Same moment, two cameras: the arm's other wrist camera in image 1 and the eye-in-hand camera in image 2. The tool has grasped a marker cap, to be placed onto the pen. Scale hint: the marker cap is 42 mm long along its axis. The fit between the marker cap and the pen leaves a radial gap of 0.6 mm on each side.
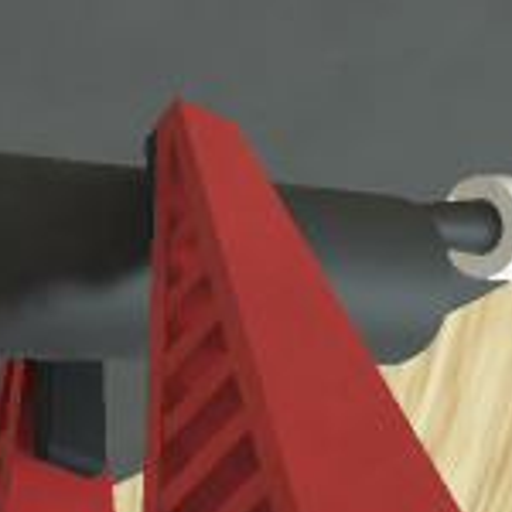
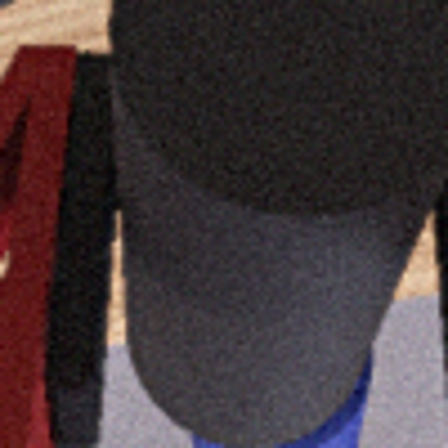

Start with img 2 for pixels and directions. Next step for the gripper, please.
Swing the marker cap's rear end 3.0 degrees left, pivoting on its leading end. Shift the marker cap 1 mm right and 4 mm toward the top of the picture. Then slide it straight on.
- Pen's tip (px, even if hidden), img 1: (399, 222)
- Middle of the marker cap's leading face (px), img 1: (386, 279)
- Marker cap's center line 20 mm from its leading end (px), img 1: (194, 267)
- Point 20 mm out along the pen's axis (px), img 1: (204, 212)
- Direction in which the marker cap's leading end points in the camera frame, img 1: [0.76, 0.15, 0.63]
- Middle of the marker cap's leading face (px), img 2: (247, 321)
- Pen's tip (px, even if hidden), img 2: (274, 253)
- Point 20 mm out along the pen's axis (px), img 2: (274, 135)
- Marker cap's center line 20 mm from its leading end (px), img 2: (266, 214)
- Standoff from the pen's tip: 3 mm
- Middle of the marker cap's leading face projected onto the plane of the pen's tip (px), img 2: (248, 336)
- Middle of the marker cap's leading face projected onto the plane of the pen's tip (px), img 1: (415, 280)
